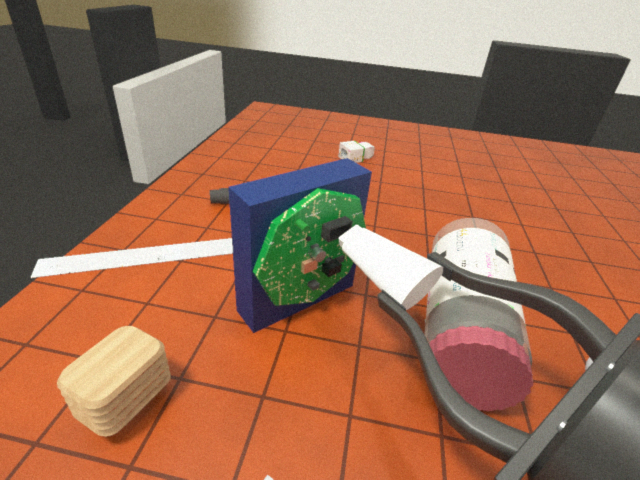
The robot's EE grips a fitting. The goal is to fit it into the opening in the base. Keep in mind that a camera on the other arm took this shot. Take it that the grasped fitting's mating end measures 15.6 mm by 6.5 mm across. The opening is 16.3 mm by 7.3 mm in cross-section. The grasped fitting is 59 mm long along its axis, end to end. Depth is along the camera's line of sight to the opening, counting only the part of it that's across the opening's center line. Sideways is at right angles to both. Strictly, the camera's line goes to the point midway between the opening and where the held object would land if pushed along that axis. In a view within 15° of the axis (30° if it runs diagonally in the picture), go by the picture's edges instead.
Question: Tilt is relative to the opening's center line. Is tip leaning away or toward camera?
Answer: toward
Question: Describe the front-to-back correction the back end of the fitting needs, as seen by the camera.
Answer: Leaning toward the camera
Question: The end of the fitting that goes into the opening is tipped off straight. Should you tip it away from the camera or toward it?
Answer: away
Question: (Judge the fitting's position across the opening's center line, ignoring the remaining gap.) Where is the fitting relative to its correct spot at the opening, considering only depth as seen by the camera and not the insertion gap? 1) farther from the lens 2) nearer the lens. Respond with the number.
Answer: 1
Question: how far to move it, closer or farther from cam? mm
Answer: closer, 6 mm
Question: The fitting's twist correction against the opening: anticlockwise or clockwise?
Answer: The twist correction is clockwise.
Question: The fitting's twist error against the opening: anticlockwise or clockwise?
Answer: The twist error is anticlockwise.
